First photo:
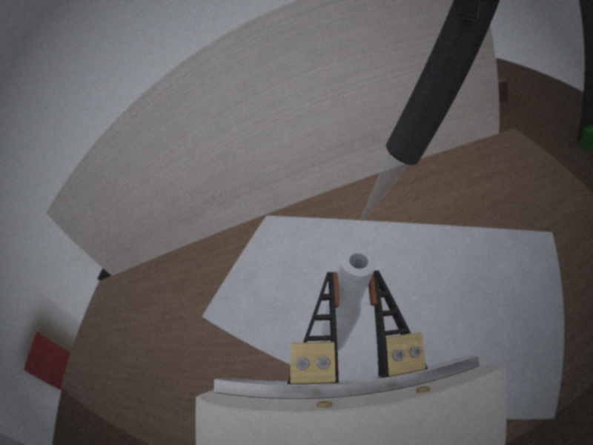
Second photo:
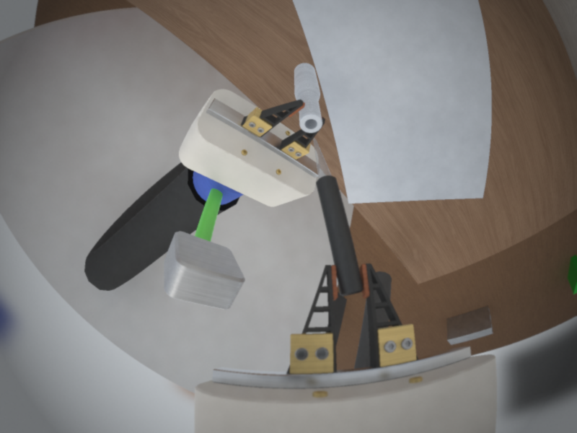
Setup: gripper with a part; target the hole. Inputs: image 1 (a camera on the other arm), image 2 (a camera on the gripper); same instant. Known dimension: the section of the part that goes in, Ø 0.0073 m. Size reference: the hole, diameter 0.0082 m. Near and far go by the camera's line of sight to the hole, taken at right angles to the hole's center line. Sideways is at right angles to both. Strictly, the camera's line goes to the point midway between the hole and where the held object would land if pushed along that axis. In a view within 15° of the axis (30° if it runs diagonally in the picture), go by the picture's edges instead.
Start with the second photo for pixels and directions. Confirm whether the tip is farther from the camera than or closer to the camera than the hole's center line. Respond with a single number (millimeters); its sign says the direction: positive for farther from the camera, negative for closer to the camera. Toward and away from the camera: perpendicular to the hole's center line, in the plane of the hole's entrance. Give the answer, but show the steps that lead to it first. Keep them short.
The second photo: tip at (314, 138), hole at (311, 124)
The first photo: tip at (361, 219), hole at (358, 260)
Let g be the gap along the axis, d the offset away from the second photo's camera, and s the offset to the right in the second photo
s ≈ 0.9 mm
In the second photo it looks 8.8 mm out along the axis: 0.57 g + 0.82 d = 8.8
In the first photo it looks 14.6 mm out along the axis: 0.65 g - 0.22 d + 0.73 s = 14.6
Solving: g = 20.3 mm, d = -3.4 mm
Final answer: -3.4
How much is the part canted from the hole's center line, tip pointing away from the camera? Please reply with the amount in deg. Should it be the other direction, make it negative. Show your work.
If it were straight, the part would be seen about 38° from end-on
It's seen about 53° from end-on
Its rear end leans 53 - 38 = 15° farther from the camera, so its tip points closer to the camera
Final answer: -15
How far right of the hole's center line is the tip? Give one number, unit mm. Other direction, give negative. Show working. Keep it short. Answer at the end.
Tip at (314, 138), hole at (311, 124)
Gap along the axis ≈ 20.3 mm
Pushed straight in, it lands at (312, 119)
Its miss has a component of 1.4 px right
Scale that way ≈ 1.55 px/mm
Offset = 1.4 / 1.55 = 0.9 mm
Final answer: 0.9
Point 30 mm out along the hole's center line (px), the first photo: (374, 202)
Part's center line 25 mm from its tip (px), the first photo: (396, 162)
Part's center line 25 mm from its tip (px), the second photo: (324, 175)
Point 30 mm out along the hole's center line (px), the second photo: (314, 154)
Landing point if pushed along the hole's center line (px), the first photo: (353, 255)
